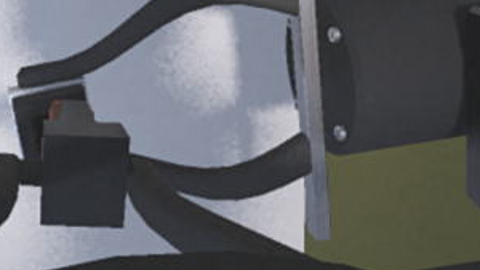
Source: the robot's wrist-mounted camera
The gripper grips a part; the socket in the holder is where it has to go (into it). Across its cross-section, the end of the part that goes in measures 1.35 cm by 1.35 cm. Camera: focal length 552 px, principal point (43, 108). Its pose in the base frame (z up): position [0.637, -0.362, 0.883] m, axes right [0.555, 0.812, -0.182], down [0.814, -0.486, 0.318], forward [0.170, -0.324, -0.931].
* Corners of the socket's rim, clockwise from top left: (31, 118), (71, 110), (78, 147), (39, 155)
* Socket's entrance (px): (55, 132)
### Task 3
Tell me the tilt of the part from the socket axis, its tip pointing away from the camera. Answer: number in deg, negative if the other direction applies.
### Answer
+3.6
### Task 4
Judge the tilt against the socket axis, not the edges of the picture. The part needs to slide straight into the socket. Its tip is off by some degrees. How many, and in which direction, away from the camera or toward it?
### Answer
3.6 degrees, away from the camera.
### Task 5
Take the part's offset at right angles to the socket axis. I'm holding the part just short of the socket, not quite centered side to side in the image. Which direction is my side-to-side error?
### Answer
Rightward.
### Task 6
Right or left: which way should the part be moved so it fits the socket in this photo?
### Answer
left
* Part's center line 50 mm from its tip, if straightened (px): (85, 173)
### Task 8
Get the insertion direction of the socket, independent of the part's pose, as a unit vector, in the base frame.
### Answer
[-0.06, -0.22, -0.97]
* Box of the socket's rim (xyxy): [31, 110, 78, 155]
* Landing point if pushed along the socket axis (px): (69, 118)
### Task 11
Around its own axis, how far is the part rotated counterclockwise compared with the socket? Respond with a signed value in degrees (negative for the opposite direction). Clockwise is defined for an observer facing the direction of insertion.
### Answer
-13.7
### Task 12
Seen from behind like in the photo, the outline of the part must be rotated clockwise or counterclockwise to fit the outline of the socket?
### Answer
counterclockwise
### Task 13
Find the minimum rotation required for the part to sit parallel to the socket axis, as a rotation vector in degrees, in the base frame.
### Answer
[0, 4, -1]
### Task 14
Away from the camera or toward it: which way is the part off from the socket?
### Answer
toward
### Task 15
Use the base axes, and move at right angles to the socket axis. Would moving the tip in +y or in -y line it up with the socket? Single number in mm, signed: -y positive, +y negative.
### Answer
+7
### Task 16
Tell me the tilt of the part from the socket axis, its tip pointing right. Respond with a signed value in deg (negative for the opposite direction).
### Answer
+0.9
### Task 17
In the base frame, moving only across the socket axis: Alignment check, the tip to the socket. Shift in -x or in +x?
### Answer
+x
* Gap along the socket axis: 2 mm
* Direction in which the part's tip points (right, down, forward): [0.00, -0.20, 0.98]
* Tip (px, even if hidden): (69, 120)
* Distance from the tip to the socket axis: 7 mm
